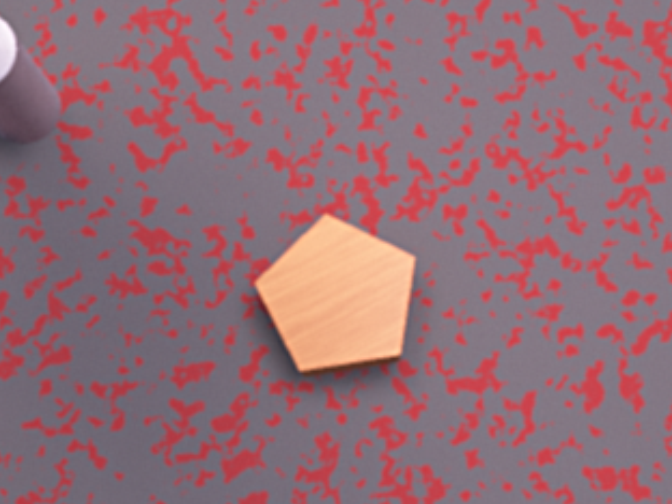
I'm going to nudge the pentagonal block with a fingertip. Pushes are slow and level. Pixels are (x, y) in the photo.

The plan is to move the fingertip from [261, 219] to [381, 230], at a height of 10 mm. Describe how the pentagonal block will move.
It slides, and turns clockwise by about 35° (seen from above).

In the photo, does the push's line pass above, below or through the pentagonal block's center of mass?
Above it

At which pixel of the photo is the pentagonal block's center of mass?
[340, 300]

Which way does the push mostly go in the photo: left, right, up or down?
right
